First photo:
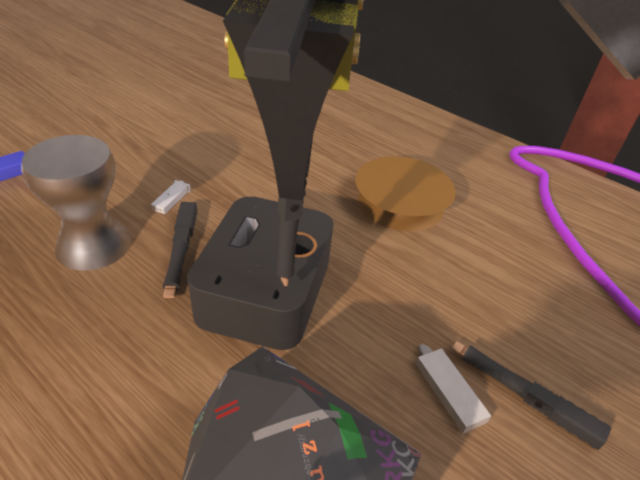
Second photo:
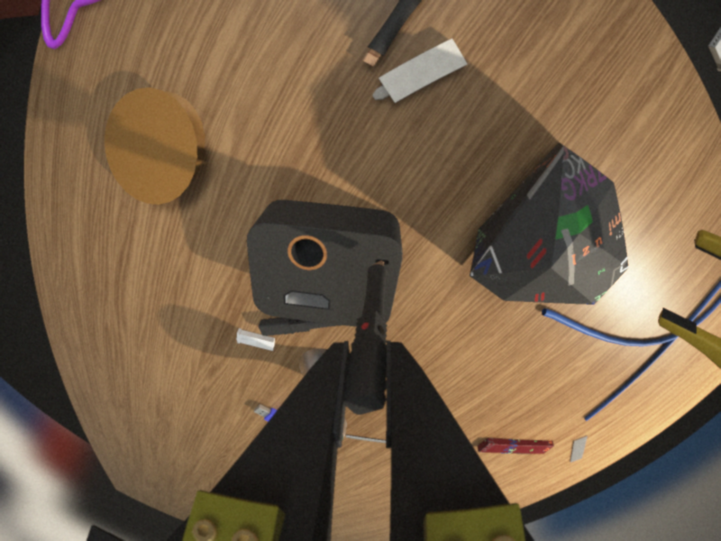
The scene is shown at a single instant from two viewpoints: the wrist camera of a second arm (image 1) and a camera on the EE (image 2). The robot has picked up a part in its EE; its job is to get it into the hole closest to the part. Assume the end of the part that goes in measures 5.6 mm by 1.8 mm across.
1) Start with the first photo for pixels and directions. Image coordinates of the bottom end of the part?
x=284, y=281
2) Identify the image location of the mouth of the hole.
x=276, y=294
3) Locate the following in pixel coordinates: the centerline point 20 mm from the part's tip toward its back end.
x=287, y=248
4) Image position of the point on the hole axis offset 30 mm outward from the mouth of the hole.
x=278, y=245
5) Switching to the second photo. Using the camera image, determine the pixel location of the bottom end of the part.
x=377, y=264
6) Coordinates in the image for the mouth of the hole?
x=382, y=261
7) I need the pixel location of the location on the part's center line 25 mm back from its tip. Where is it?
x=374, y=299
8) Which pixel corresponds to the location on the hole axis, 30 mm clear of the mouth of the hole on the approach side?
x=381, y=303
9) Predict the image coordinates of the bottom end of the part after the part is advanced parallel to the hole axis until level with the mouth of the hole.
x=378, y=256
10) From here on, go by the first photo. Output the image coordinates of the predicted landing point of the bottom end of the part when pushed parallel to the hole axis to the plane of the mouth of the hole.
x=284, y=291
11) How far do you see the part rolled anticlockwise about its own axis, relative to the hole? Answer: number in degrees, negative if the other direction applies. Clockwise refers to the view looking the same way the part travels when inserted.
39
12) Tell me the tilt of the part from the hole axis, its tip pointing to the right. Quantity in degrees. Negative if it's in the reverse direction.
-1
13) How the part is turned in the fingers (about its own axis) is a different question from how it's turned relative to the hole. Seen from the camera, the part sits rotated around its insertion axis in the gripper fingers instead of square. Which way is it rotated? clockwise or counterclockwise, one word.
counterclockwise
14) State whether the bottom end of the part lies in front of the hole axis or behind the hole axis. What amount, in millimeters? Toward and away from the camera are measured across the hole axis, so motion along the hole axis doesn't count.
1.4 mm behind
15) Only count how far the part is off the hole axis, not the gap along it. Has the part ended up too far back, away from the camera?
Yes
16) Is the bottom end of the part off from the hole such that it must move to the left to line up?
Yes
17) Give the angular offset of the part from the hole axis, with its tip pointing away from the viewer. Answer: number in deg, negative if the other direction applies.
-2
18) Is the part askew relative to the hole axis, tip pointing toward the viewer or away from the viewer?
Toward
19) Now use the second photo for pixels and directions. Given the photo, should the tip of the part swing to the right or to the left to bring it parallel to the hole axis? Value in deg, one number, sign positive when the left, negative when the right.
2
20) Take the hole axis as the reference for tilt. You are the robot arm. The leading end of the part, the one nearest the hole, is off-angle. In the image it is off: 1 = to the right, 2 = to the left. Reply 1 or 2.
1
